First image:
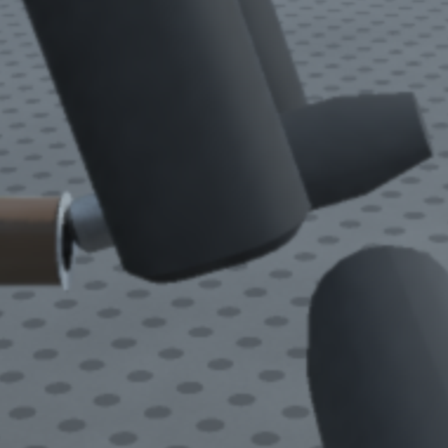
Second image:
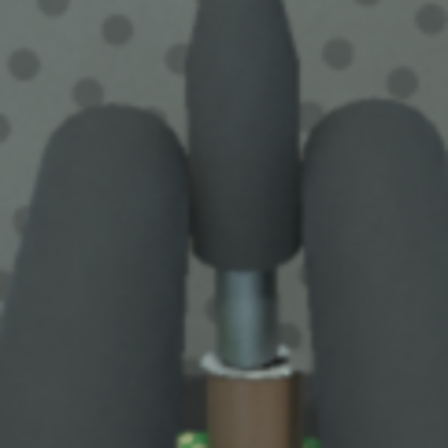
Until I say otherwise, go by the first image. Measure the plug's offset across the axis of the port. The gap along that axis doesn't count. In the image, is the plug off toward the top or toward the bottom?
Top
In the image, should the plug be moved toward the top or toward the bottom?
Bottom
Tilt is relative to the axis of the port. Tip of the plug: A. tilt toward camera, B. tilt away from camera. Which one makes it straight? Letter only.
A
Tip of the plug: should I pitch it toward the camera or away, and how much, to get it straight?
Toward, 5°
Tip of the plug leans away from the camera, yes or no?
Yes
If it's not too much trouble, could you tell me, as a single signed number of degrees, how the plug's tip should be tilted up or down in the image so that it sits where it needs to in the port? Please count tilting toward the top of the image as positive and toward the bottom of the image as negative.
+15°
